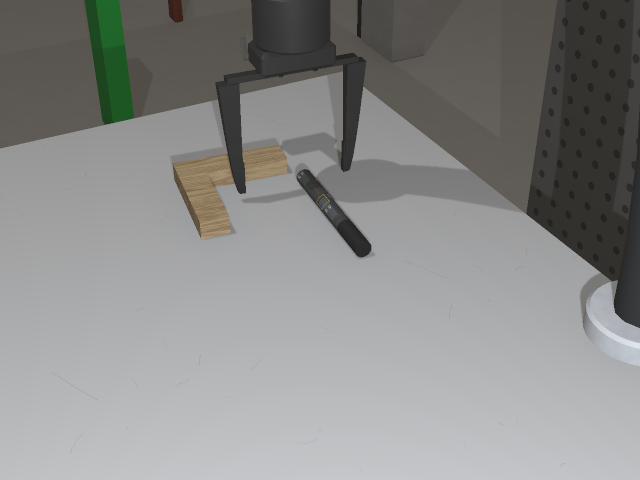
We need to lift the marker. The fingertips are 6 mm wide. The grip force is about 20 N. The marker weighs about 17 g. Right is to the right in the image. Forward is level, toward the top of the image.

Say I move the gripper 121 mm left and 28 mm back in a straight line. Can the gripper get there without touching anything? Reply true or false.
false
